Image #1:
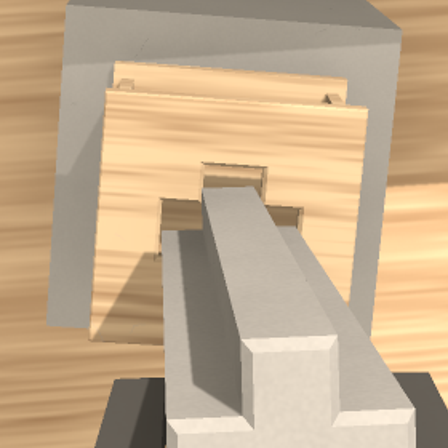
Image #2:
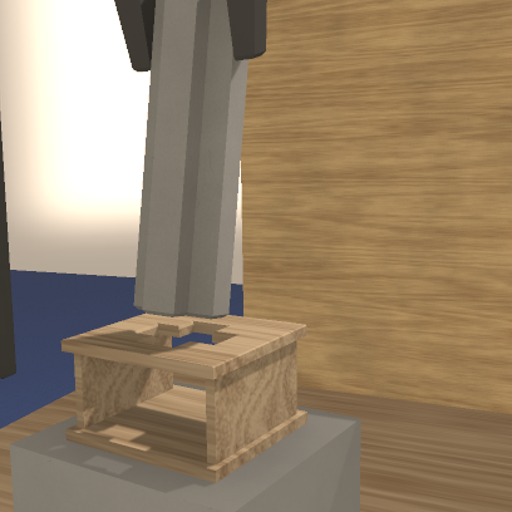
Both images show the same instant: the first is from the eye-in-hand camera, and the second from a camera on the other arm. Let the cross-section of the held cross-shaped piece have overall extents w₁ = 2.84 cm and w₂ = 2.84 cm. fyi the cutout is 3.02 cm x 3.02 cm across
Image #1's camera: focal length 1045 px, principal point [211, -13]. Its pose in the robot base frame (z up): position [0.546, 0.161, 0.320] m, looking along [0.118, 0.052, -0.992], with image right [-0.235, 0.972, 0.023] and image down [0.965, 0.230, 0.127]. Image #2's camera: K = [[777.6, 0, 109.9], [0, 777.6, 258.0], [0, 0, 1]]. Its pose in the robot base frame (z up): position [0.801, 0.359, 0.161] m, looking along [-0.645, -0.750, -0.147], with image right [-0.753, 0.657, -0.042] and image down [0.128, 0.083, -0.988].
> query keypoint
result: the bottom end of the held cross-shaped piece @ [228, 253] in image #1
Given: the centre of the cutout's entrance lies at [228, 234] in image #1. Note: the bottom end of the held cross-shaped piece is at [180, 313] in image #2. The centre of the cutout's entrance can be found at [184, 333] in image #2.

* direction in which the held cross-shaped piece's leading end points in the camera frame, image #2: [-0.07, 1.00, 0.04]
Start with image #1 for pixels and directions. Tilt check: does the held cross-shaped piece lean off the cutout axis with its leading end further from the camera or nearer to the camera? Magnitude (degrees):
further, 9 deg
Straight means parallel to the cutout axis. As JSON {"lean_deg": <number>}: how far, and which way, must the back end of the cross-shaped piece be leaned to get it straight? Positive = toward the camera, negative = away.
{"lean_deg": -9}
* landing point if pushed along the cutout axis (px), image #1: [227, 241]
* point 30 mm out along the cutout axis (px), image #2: [181, 240]
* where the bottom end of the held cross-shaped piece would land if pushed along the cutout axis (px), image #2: [180, 334]
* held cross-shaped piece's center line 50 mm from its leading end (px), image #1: [249, 322]
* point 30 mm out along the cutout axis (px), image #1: [234, 291]
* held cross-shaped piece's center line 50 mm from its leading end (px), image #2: [192, 156]
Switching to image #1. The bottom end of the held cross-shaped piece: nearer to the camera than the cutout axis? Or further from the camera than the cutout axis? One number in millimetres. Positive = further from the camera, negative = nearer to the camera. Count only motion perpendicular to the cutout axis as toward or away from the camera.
1.5
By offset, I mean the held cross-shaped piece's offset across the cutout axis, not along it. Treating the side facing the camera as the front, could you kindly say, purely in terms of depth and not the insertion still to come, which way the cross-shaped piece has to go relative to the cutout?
Toward the front
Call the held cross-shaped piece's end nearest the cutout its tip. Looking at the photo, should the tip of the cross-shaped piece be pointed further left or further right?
It should be pointed further right.
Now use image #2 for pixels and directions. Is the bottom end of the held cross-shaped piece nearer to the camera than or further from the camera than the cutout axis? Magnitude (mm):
nearer, 1.2 mm
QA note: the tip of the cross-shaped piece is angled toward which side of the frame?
Left
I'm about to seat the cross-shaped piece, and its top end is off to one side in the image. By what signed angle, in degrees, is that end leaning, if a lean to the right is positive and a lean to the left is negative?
6°
